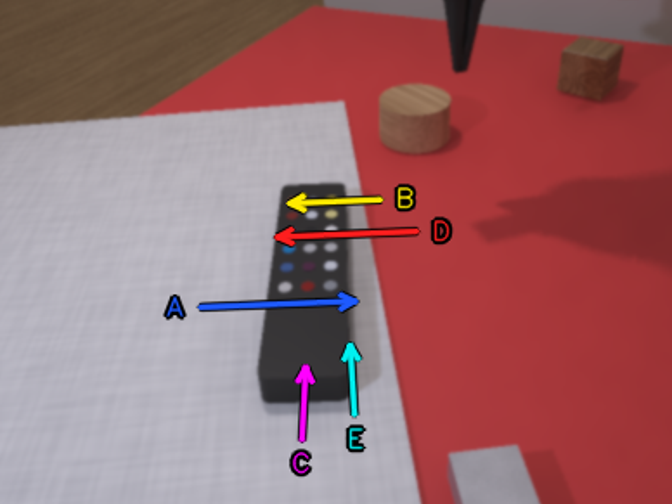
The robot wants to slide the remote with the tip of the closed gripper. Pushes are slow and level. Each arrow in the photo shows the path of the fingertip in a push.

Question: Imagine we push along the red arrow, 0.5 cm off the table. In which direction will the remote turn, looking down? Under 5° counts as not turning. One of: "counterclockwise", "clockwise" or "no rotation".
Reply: counterclockwise

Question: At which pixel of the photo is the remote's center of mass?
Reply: [310, 273]

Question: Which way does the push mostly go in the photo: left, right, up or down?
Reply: left

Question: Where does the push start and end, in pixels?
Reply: From [416, 231] to [278, 237]
